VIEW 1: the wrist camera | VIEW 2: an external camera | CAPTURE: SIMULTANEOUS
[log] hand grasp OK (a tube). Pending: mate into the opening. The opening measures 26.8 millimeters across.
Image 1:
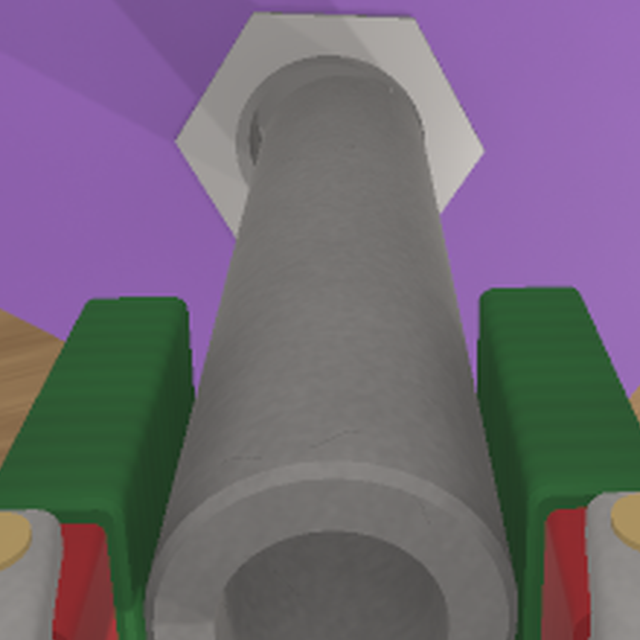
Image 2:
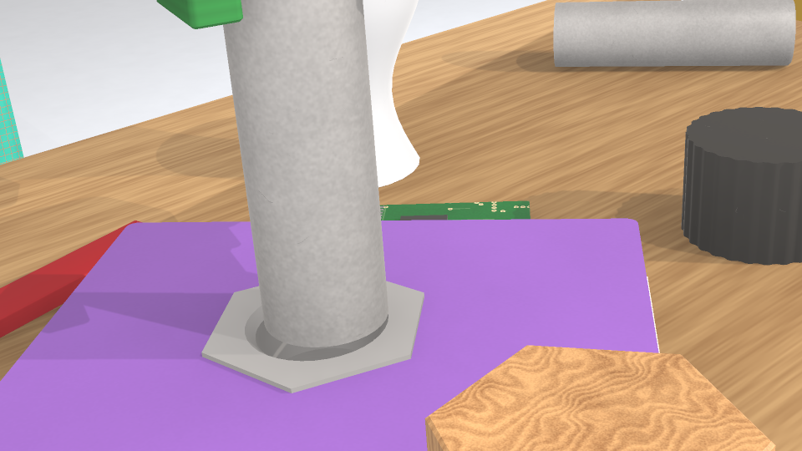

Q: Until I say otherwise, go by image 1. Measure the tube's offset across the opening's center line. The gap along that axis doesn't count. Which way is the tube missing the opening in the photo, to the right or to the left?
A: It's missing it to the right.
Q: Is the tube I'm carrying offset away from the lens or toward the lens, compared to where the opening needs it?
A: It's offset away from the lens.
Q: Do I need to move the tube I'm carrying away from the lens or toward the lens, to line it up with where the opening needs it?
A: I need to move it toward the lens.
